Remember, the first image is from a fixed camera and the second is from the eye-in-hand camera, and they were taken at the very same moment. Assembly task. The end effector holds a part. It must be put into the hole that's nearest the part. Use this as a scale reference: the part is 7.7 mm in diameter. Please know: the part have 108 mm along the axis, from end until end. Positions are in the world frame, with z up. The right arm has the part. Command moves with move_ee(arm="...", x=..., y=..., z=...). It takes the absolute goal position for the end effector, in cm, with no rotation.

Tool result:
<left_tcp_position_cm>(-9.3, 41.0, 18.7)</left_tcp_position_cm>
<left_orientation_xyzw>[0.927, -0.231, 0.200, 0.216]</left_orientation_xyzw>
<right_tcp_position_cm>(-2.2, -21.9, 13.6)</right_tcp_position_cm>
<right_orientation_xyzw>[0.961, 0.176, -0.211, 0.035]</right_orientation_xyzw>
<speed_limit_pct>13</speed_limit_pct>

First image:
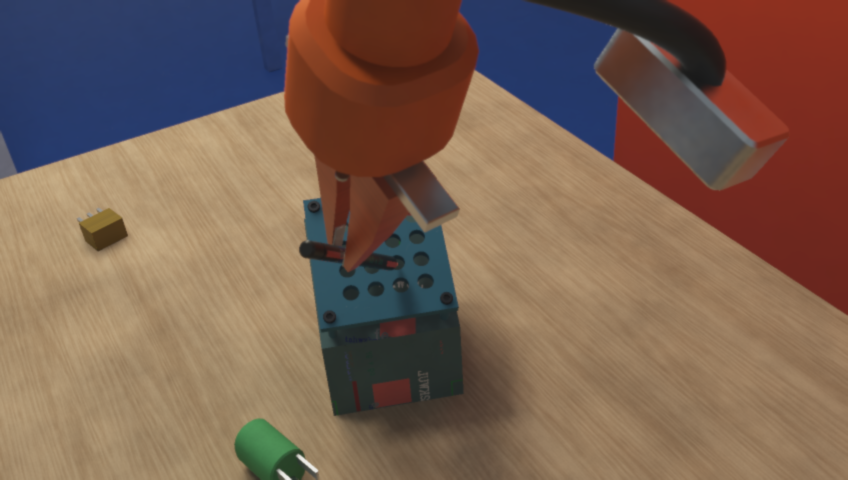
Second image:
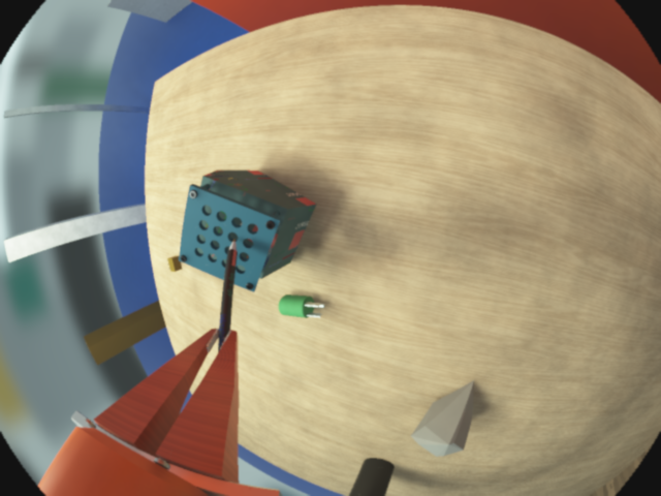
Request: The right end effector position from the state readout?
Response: (-2.2, -21.9, 13.6)
